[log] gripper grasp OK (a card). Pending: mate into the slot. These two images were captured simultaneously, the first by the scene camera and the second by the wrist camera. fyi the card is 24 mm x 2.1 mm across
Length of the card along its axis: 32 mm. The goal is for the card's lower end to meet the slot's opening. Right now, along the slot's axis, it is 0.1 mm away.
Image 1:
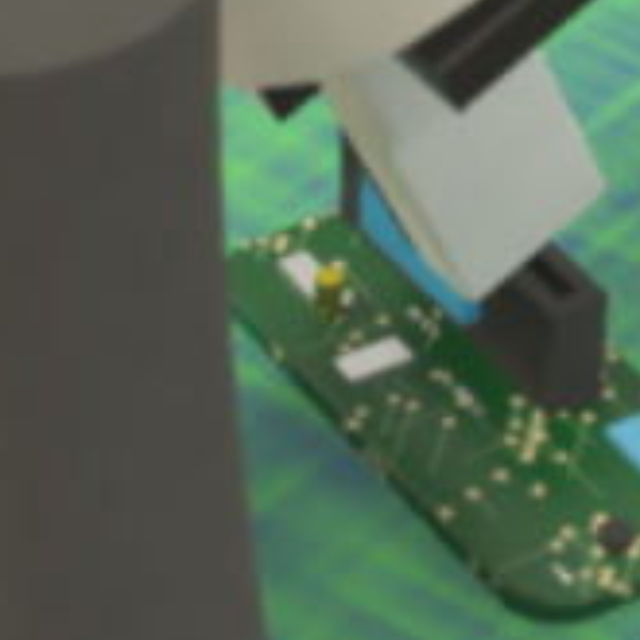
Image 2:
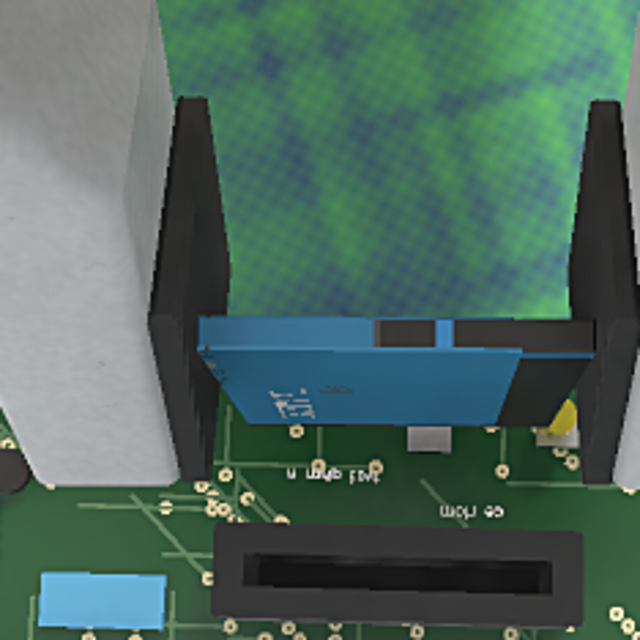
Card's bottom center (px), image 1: (407, 272)
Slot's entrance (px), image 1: (505, 234)
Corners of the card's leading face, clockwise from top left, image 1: (339, 218), (355, 211), (478, 328), (461, 334)
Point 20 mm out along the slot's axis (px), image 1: (511, 83)
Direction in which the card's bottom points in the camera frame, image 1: [-0.04, 0.79, 0.61]
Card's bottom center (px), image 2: (399, 414)
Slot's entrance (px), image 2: (398, 573)
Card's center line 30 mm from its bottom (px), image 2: (396, 340)
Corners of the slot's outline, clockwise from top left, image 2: (243, 552), (553, 561), (552, 595), (242, 586)
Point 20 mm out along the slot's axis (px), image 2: (395, 559)
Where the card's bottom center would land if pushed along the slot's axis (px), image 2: (399, 414)
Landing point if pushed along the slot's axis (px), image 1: (407, 273)

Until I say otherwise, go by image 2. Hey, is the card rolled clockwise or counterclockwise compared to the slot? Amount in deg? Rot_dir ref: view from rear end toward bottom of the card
Counterclockwise, 1°

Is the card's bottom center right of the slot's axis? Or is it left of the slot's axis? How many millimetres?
Right, 0.1 mm

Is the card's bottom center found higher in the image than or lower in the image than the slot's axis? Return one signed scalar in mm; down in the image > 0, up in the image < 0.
-12.8

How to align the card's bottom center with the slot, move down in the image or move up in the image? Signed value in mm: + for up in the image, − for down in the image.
-12.8

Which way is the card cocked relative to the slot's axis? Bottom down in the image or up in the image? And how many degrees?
0°

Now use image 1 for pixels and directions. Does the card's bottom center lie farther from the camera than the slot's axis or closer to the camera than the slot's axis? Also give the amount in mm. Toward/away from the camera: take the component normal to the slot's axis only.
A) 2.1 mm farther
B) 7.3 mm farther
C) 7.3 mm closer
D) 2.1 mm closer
C

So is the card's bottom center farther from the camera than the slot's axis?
No

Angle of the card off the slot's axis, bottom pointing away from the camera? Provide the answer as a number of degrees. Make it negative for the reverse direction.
0
